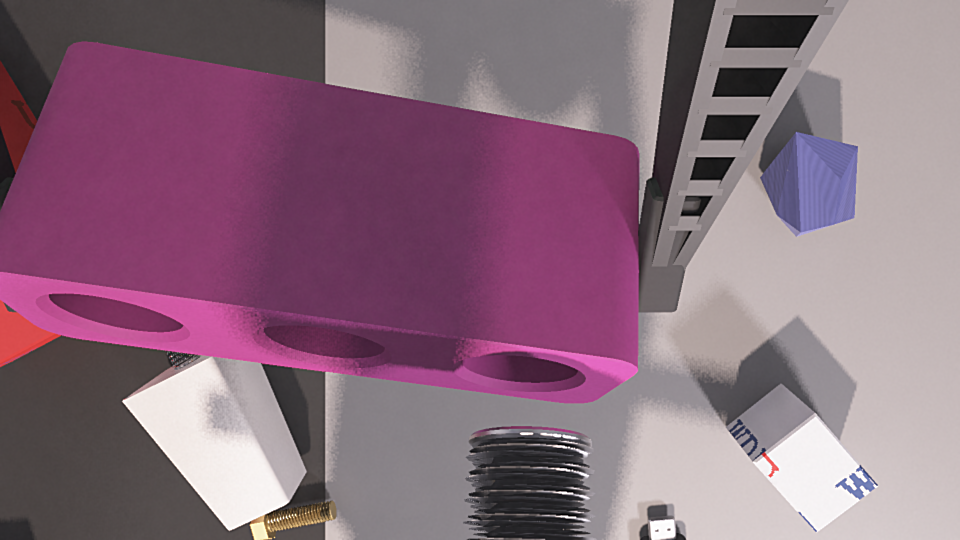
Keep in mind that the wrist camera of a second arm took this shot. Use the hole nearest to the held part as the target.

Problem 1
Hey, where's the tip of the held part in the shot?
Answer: (529, 437)

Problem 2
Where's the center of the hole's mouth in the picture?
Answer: (518, 375)

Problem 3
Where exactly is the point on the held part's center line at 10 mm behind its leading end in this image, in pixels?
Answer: (529, 504)

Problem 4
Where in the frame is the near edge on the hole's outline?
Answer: (519, 358)

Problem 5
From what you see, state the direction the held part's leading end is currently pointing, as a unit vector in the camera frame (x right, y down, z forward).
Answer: [0.04, -0.92, 0.40]

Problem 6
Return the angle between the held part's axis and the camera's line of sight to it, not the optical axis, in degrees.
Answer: 80°

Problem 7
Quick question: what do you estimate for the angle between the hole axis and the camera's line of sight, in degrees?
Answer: 75°

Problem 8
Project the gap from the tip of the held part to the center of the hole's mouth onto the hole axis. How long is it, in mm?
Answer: 11.7 mm

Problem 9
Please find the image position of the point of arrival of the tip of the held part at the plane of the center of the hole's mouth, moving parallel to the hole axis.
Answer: (534, 365)

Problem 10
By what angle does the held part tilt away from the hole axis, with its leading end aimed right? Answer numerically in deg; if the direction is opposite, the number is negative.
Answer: -3

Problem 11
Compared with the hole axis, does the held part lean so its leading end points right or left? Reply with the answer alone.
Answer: Left

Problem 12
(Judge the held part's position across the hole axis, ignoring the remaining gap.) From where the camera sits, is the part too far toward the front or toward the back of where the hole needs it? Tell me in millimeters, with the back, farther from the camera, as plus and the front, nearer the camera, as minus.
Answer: -7.0 mm

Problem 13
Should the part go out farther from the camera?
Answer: Yes
